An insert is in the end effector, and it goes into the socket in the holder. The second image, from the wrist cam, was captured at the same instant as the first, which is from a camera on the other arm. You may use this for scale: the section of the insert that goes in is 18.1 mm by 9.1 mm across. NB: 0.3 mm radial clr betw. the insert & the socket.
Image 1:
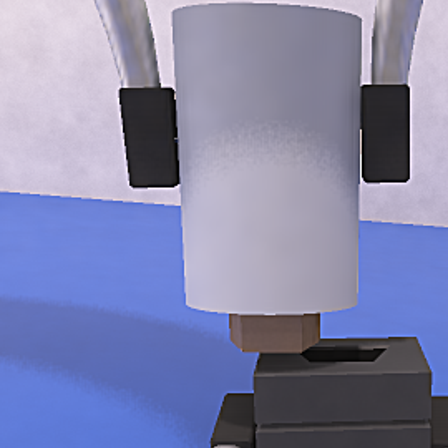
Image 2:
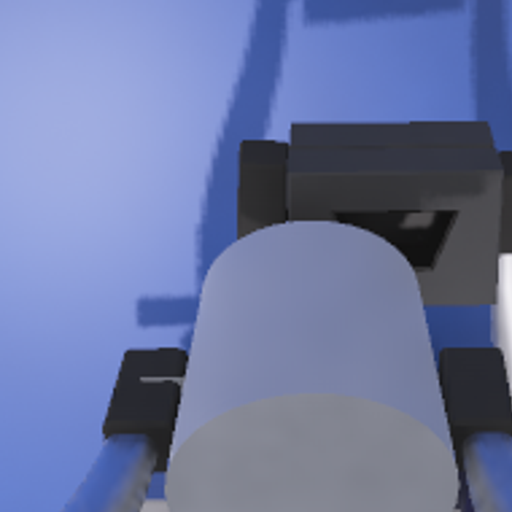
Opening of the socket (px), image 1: (341, 353)
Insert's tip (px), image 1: (273, 347)
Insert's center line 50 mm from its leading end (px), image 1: (269, 77)
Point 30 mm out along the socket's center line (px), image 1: (339, 203)
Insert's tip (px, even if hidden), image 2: (310, 271)
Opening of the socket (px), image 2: (394, 241)
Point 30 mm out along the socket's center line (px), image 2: (404, 337)
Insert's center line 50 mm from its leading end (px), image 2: (312, 441)
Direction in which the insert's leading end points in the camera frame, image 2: [-0.03, -0.39, 0.92]
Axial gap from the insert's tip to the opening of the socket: 2.8 mm
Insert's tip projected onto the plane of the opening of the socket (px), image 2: (311, 263)
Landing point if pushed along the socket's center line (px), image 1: (274, 360)
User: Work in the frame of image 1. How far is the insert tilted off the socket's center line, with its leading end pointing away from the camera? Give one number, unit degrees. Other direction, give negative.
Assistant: -3
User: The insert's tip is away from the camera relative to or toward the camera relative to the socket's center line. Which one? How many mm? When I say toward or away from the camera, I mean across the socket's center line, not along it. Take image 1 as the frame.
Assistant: Toward, 3.4 mm
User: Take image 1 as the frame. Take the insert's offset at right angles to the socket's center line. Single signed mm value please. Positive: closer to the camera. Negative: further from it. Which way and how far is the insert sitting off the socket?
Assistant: 3.4
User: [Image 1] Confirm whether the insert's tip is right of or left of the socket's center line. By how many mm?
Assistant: Left, 13.4 mm
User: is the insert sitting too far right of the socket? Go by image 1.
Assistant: no
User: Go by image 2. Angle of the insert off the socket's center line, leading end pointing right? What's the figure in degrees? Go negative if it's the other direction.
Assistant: -1
